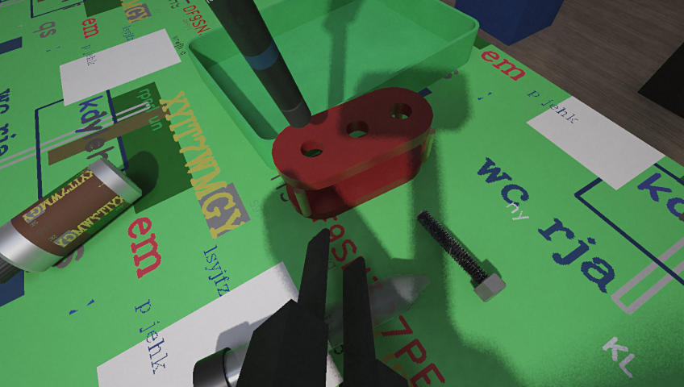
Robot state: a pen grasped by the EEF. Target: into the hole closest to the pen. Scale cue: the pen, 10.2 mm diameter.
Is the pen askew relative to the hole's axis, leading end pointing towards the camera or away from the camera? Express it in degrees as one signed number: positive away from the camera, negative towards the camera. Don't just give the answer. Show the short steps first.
If it were straight, the pen would be seen about 47° from end-on
It's seen about 35° from end-on
Its upper end leans 47 - 35 = 12° towards the camera, so its leading end points away from the camera
Answer: 12
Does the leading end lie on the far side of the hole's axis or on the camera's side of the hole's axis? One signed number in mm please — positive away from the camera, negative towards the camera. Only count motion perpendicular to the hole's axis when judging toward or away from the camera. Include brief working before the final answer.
Leading end at [300, 118], hole at [312, 148]
Gap along the axis ≈ 22.7 mm
Pushed straight in, it lands at [309, 153]
Its miss has a component of 4.3 px towards the camera
Scale that way ≈ 1.58 px/mm
Offset = 4.3 / 1.58 = 2.7 mm
Answer: -2.7
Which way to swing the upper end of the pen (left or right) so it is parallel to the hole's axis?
right
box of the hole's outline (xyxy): [300, 139, 324, 157]
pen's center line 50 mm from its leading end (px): [242, 21]
